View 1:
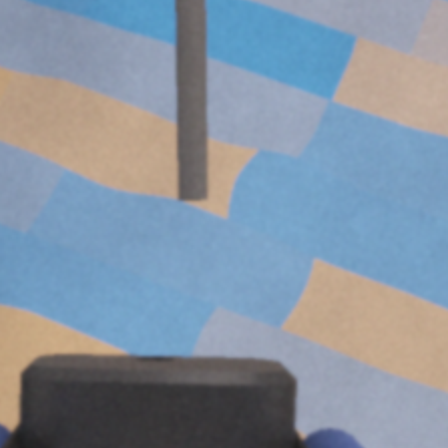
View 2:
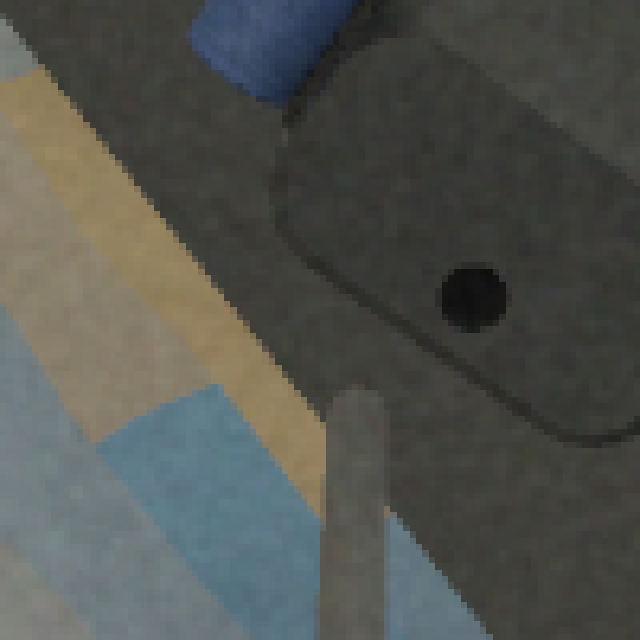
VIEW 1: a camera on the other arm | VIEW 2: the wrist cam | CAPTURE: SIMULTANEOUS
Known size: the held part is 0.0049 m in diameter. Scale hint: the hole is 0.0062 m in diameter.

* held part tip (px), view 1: (192, 200)
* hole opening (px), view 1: (155, 358)
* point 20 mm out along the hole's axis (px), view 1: (158, 230)
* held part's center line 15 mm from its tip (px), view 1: (191, 104)
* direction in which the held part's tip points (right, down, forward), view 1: [0.02, 0.99, 0.16]
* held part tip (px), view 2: (357, 415)
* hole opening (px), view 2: (473, 298)
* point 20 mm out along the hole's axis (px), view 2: (468, 361)
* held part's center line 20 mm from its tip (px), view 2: (355, 494)
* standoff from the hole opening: 25 mm
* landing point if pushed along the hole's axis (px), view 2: (371, 332)
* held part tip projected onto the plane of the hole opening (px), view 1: (188, 354)
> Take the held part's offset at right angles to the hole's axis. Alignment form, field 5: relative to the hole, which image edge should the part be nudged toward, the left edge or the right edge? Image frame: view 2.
Right edge
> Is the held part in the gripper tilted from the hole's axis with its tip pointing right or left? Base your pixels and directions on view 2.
left
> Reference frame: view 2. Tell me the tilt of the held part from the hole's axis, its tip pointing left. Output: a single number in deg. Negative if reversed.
3
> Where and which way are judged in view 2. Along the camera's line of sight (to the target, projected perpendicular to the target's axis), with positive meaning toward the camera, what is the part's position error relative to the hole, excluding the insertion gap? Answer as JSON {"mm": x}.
{"mm": -4}
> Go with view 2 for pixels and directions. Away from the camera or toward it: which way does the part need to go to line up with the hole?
toward
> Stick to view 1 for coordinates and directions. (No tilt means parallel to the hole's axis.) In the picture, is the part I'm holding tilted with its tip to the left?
No
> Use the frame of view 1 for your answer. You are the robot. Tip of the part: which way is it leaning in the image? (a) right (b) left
a
